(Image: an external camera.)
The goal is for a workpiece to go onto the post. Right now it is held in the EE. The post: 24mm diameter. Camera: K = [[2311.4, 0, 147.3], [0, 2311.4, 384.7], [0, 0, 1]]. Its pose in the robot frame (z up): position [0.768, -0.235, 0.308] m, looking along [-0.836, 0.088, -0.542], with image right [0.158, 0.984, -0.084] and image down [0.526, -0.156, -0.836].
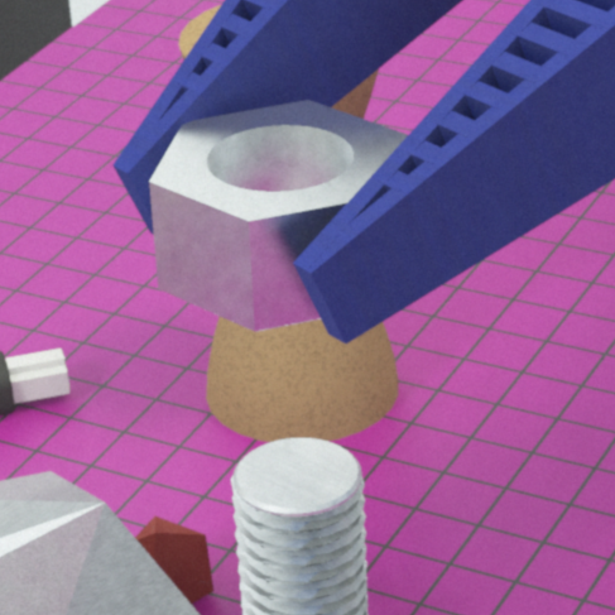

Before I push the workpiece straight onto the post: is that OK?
Yes. It's lined up and straight, so guide it straight on.
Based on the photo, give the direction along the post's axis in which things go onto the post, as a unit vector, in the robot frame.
[0.00, 0.00, -1.00]
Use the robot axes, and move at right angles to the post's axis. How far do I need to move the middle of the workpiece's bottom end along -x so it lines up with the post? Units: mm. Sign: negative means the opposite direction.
0.0
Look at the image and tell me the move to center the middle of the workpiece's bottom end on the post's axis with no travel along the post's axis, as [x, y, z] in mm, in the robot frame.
[0.0, 0.0, 0.0]
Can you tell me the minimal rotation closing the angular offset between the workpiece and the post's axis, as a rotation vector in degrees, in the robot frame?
[1, 1, 0]
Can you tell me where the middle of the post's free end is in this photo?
(297, 472)
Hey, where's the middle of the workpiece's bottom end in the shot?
(284, 266)
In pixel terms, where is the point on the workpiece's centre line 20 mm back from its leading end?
(280, 159)
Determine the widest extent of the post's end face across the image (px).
121 px
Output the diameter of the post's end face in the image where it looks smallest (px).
70 px
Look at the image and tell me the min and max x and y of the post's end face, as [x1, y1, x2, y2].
[236, 437, 357, 508]
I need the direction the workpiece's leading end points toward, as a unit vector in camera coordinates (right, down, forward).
[0.07, 0.85, 0.53]
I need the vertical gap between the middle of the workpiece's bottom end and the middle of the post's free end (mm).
42.7 mm
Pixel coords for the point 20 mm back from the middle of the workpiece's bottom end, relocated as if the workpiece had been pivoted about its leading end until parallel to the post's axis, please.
(278, 160)
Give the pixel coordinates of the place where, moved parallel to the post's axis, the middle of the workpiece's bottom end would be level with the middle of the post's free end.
(297, 472)
